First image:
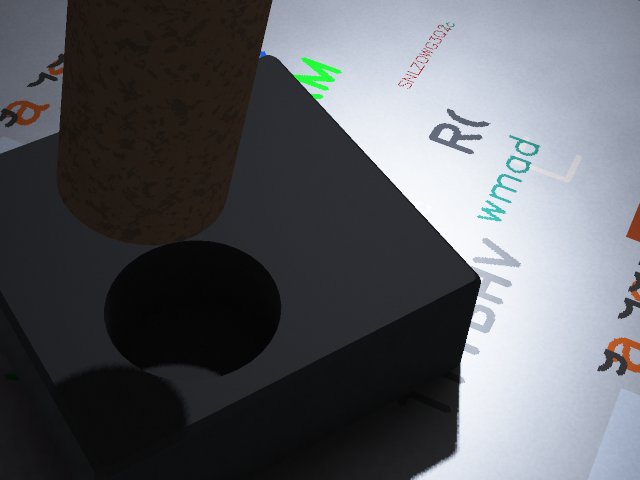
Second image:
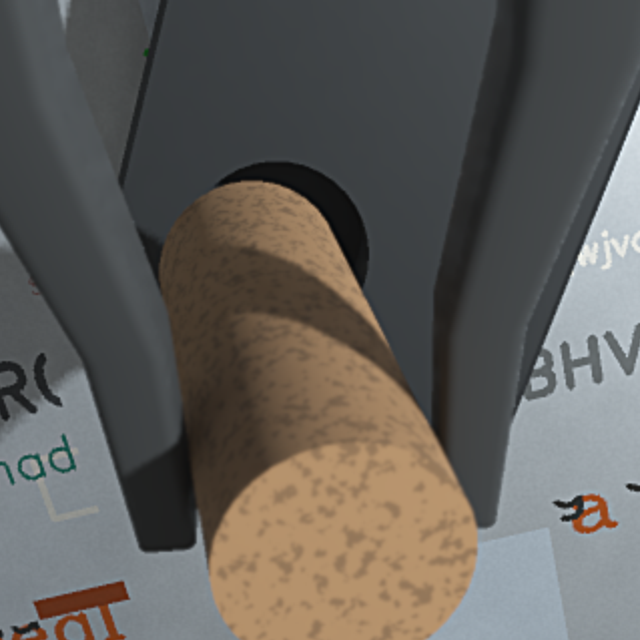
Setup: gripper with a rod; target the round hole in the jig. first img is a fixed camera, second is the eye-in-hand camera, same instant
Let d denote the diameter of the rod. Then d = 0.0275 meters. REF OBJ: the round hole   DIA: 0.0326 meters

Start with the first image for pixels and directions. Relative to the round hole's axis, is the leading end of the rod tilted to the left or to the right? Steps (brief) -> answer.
Leading end at (143, 181)
30 mm back along its center line: (165, 34)
If it were straight, that would be at (127, 33)
The difference has a component of 36.9 px to the right
At about 7.12 px/mm, that's 36.9 / 7.12 = 5.2 mm
Its back end leans asin(5.2 / 30) = 10° that way, so its leading end points to the left
Answer: left
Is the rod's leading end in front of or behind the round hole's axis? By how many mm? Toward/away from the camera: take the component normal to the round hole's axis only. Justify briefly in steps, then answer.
The first image: leading end at (143, 181), round hole at (193, 306)
The second image: leading end at (249, 272), round hole at (276, 257)
Let g be the gap along the axis, d the offset away from the first image's camera, and s the offset to the right in the first image
s ≈ -6.7 mm
In the first image it looks 20.9 mm out along the axis: 0.61 g + 0.79 d + 0.02 s = 20.9
In the second image it looks 2.2 mm out along the axis: 0.23 g - 0.73 d + 0.65 s = 2.2
Solving: g = 32.7 mm, d = 1.3 mm
Answer: behind, 1.3 mm
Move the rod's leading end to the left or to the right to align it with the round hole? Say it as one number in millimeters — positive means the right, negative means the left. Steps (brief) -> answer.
Leading end at (143, 181), round hole at (193, 306)
Gap along the axis ≈ 32.8 mm
Pushed straight in, it lands at (156, 304)
Its miss has a component of 36.5 px to the left
Scale that way ≈ 5.46 px/mm
Offset = 36.5 / 5.46 = 6.7 mm
Answer: 6.7
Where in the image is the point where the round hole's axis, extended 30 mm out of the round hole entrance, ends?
(186, 195)
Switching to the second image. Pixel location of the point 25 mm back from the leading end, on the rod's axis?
(271, 336)
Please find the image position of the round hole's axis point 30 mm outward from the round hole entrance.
(277, 301)
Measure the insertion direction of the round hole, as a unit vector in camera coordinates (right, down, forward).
[-0.02, -0.46, 0.89]
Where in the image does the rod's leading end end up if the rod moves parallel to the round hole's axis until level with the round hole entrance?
(252, 226)
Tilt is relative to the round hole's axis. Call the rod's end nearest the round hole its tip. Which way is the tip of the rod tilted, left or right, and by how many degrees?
Left, 7 degrees
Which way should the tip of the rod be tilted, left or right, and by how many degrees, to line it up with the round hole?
Right, 7 degrees
